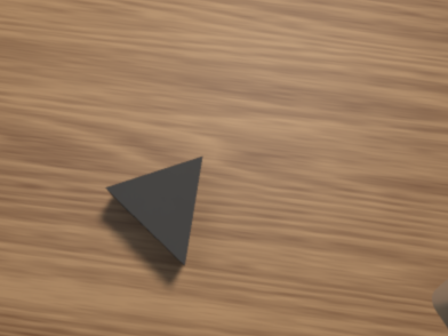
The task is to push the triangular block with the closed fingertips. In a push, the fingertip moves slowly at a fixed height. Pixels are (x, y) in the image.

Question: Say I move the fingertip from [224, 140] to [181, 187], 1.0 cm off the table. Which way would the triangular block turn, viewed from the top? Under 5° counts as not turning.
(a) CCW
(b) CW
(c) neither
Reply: c
